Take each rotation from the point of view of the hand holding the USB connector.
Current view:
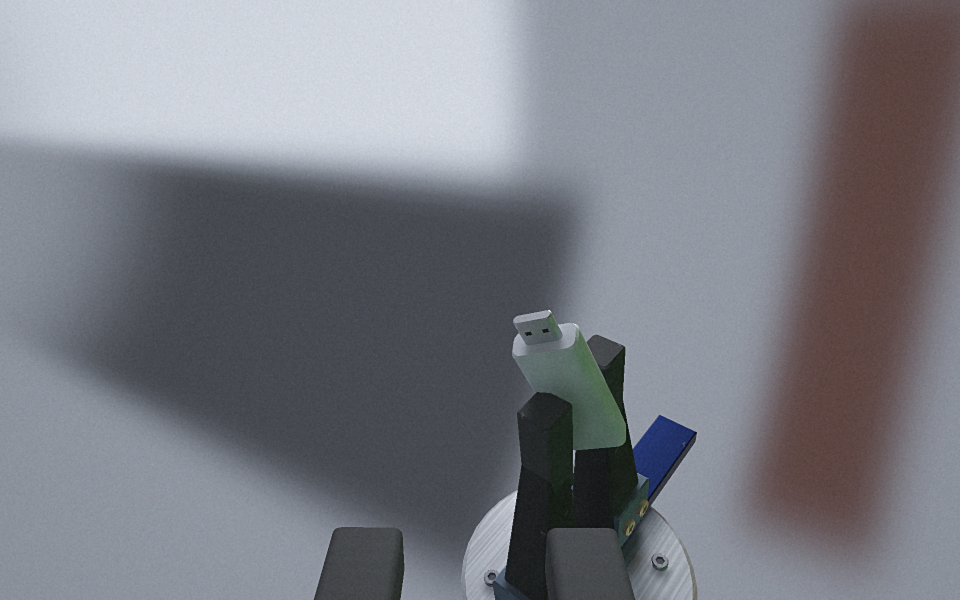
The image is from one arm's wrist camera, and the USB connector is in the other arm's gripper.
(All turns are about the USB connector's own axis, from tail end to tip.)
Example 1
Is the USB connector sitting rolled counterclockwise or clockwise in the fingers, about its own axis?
Clockwise
